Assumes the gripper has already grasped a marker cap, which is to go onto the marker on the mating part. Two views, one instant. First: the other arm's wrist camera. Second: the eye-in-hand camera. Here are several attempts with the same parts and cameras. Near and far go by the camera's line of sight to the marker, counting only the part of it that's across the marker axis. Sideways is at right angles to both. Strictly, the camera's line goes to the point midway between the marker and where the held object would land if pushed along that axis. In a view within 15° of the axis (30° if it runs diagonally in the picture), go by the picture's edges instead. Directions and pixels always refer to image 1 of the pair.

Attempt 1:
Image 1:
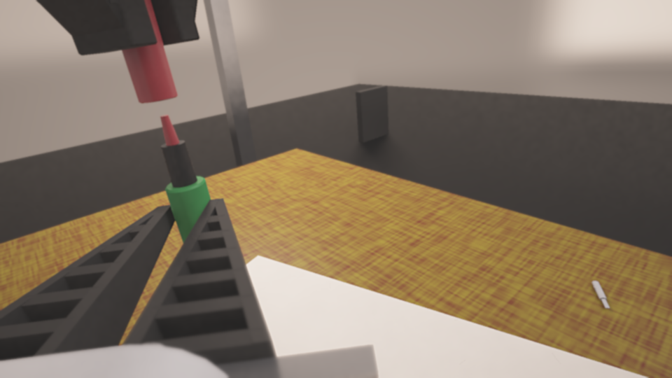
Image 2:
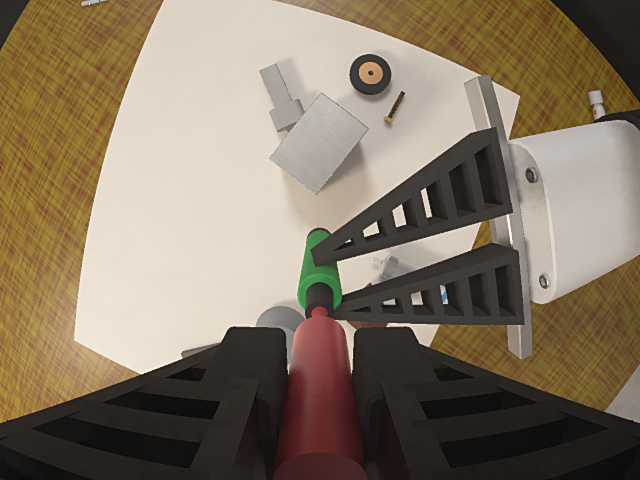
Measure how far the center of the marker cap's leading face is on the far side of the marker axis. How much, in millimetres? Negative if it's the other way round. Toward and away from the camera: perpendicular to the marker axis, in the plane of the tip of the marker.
-0.1
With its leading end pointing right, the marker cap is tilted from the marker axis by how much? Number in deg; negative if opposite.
0
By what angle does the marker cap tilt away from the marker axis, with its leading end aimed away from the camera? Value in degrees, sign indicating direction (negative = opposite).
0
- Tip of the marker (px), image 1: (164, 115)
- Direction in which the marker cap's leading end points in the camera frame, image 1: [0.13, 0.91, 0.39]

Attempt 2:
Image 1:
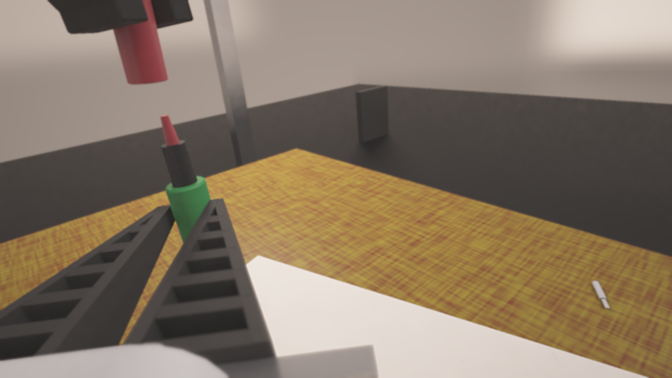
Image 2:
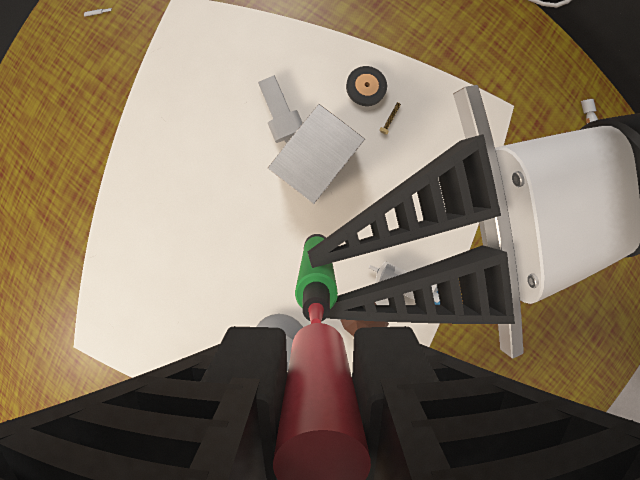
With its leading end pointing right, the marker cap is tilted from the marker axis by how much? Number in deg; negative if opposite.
-3
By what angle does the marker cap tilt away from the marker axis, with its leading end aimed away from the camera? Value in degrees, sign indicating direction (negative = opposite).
3
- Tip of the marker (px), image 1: (164, 115)
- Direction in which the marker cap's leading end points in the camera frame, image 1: [0.04, 0.91, 0.42]

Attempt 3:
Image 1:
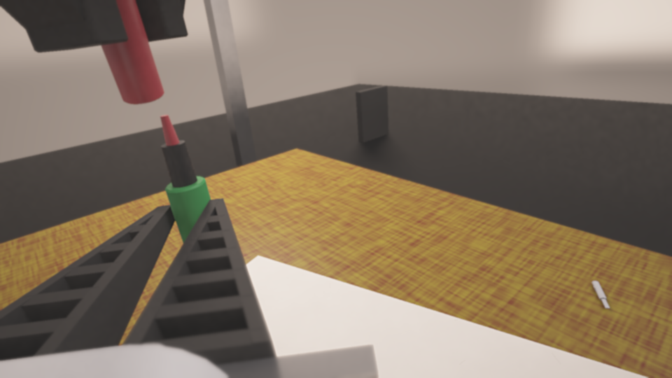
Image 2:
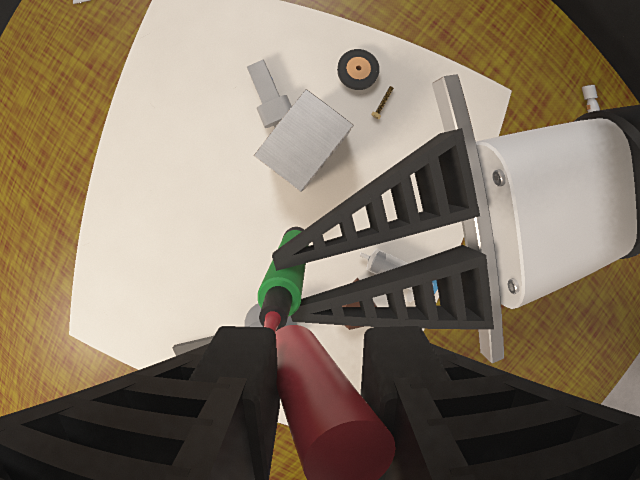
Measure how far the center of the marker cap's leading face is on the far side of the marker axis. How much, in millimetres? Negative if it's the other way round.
-4.8
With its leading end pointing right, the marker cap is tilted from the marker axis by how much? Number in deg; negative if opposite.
1
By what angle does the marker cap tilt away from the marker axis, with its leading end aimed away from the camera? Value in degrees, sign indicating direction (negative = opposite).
17
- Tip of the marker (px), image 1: (164, 115)
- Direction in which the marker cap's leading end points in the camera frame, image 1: [0.01, 0.78, 0.62]
